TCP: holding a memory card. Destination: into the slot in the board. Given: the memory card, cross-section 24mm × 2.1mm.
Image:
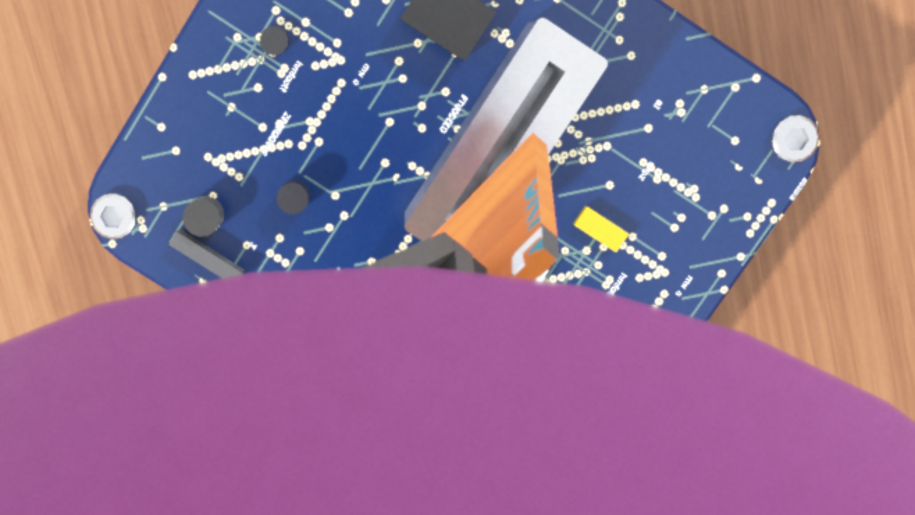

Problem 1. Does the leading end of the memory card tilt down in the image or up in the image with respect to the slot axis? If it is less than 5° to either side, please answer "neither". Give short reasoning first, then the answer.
Leading end at (466, 212)
10 mm back along its center line: (465, 246)
If it were straight, that would be at (471, 223)
The difference has a component of 23.6 px down in the image
At about 9.3 px/mm, that's 23.6 / 9.3 = 2.5 mm
Its back end leans asin(2.5 / 10) = 14° that way, so its leading end points up in the image
Answer: Up
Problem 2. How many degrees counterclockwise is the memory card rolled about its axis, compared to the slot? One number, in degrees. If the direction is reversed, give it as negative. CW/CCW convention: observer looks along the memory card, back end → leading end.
-9
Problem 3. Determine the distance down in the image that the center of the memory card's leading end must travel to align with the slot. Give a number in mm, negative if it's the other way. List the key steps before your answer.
Leading end at (466, 212), slot at (504, 146)
Gap along the axis ≈ 24.3 mm
Pushed straight in, it lands at (457, 190)
Its miss has a component of 44.5 px down in the image
Scale that way ≈ 7.65 px/mm
Offset = 44.5 / 7.65 = 5.8 mm
Answer: -5.8
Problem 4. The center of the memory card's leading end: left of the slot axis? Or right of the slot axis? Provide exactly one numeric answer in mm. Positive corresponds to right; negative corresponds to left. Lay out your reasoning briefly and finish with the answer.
Leading end at (466, 212), slot at (504, 146)
Gap along the axis ≈ 24.3 mm
Pushed straight in, it lands at (457, 190)
Its miss has a component of 46.5 px left
Scale that way ≈ 7.63 px/mm
Offset = 46.5 / 7.63 = 6.1 mm
Answer: -6.1
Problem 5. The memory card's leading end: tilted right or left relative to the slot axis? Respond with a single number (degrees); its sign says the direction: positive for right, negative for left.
4
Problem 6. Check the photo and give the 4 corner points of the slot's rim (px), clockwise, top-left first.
(549, 60), (565, 71), (461, 229), (444, 219)
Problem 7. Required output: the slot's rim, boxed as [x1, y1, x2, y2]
[444, 60, 565, 229]
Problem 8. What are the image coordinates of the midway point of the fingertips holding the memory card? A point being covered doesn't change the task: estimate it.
(444, 326)
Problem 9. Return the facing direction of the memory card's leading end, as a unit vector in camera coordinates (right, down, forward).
[0.08, -0.44, 0.89]
